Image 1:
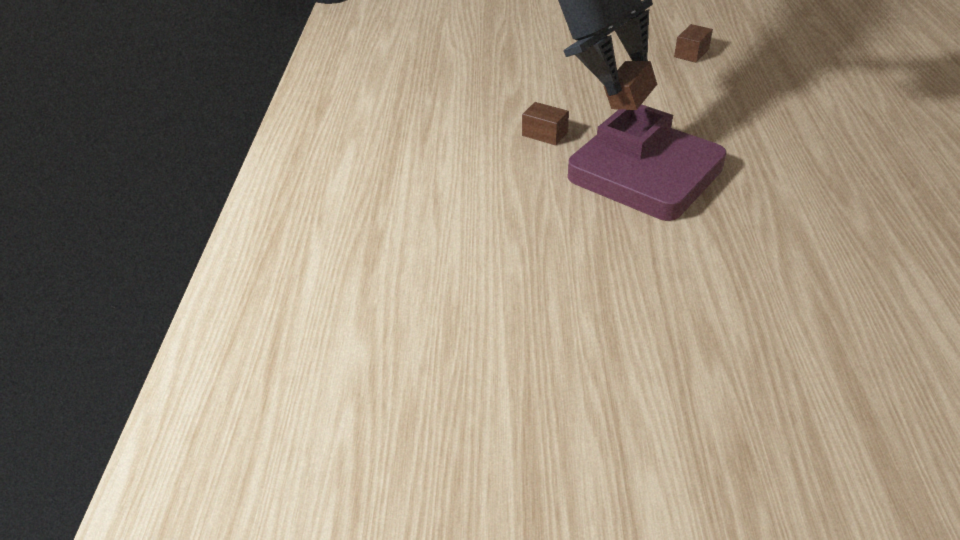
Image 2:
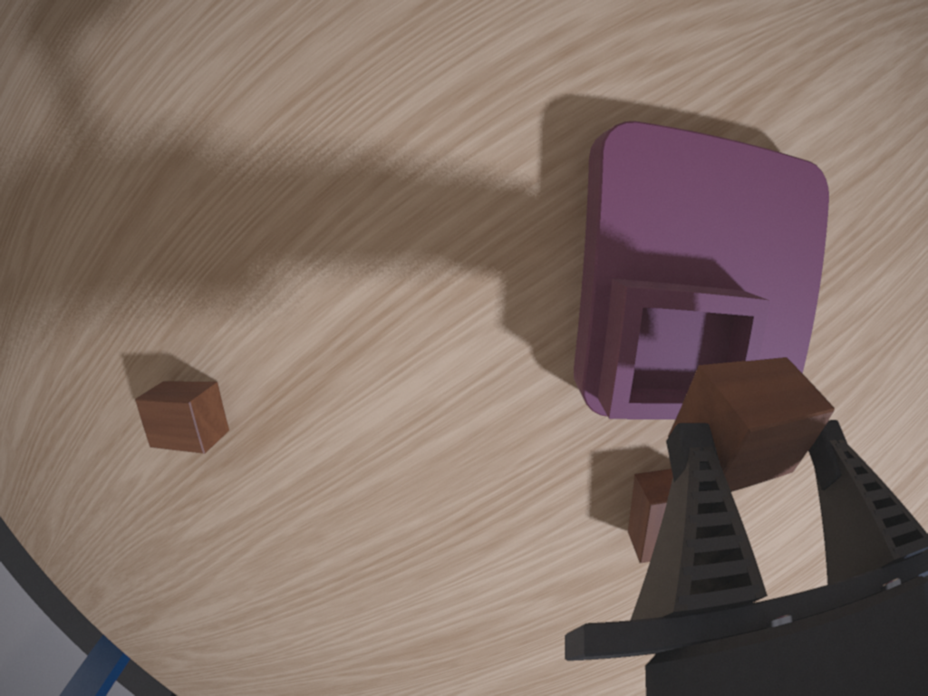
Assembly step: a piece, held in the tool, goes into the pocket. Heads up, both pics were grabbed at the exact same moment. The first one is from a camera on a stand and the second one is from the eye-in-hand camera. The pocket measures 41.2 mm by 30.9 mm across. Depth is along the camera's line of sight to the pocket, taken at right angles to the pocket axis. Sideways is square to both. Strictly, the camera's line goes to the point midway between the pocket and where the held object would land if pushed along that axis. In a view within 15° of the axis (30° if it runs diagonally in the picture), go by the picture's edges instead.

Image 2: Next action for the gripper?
Tilt the piece's back end 9° up in the image and 19° towards the camera, pivoting on its leading end. Move the piece 2.9 mm towards the camera. Then push it straight in.
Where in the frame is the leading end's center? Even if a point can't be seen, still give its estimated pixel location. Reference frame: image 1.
(634, 97)
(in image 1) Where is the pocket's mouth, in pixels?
(635, 120)
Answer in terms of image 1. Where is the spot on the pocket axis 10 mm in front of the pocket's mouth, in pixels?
(637, 110)
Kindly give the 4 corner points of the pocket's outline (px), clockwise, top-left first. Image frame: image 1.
(607, 125), (632, 105), (664, 115), (639, 137)
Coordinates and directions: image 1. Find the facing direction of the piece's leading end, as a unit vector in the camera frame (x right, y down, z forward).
[0.39, 0.69, 0.60]
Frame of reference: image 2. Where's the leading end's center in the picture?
(729, 395)
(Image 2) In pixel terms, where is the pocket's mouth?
(694, 359)
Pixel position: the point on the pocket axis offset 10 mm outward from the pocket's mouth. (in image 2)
(708, 370)
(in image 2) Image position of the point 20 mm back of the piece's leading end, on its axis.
(768, 445)
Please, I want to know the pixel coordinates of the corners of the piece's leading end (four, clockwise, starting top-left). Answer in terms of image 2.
(698, 365), (783, 357), (752, 417), (668, 433)
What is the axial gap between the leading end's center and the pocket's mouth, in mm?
22.0 mm
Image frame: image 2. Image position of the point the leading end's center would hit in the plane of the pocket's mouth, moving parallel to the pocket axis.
(697, 368)
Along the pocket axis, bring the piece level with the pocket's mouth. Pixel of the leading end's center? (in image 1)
(631, 120)
